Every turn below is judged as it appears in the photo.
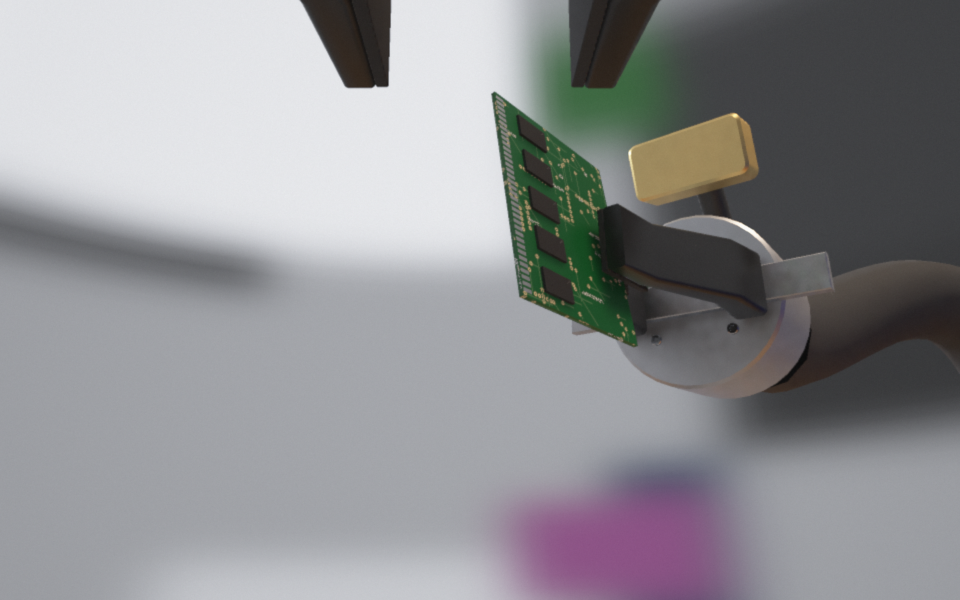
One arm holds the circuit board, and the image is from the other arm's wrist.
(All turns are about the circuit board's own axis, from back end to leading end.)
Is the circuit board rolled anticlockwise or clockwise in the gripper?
Anticlockwise
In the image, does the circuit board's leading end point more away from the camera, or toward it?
Toward
